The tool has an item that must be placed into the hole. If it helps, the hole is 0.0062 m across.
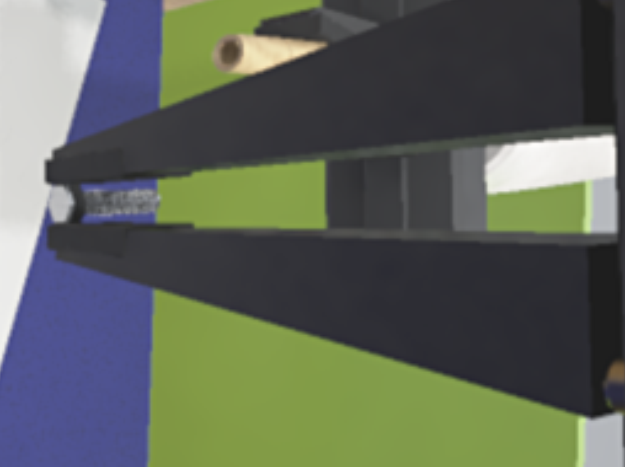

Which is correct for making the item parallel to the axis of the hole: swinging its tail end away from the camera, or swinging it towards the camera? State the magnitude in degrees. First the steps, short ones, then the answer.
Leading end at (152, 200)
20 mm back along its center line: (84, 203)
If it were straight, that would be at (87, 203)
The difference has a component of 3.1 px away from the camera
At about 2.71 px/mm, that's 3.1 / 2.71 = 1.1 mm
Its tail end leans asin(1.1 / 20) = 3° that way, so its leading end points towards the camera
So: 3° towards

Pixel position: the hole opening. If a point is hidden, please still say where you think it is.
(228, 53)

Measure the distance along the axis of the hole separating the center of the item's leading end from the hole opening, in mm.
26.1

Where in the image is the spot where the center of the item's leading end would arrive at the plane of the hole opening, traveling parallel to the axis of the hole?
(228, 198)
